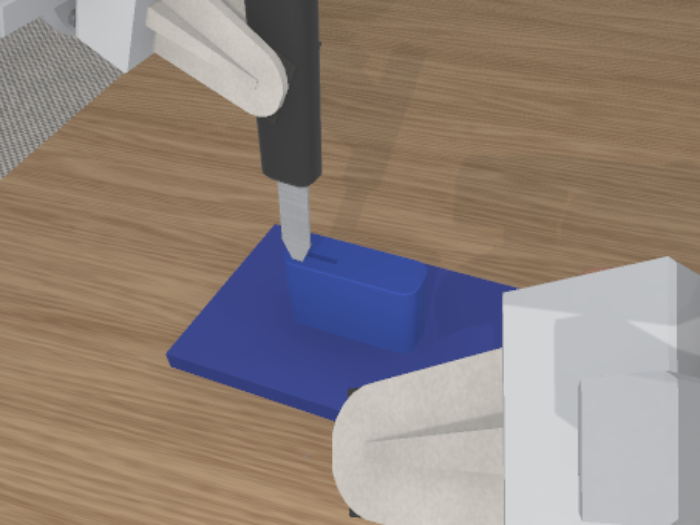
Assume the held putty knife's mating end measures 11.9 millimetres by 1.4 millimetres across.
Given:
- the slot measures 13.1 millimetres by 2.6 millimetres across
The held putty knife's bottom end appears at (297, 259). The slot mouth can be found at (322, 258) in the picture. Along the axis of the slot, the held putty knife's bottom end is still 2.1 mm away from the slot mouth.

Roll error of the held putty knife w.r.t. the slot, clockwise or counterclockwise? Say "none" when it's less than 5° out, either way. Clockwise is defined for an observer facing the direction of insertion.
none
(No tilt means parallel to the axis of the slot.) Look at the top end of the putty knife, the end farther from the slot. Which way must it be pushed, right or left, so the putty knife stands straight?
Left
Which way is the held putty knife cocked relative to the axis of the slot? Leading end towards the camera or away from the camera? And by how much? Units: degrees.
1° towards
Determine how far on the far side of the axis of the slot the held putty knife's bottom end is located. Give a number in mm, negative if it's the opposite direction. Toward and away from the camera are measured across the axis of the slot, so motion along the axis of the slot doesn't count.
-2
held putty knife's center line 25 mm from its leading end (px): (294, 202)
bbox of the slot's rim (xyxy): [306, 252, 338, 264]
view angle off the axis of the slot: 53°
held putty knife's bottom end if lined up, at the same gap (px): (322, 253)
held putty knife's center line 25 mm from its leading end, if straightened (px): (289, 202)
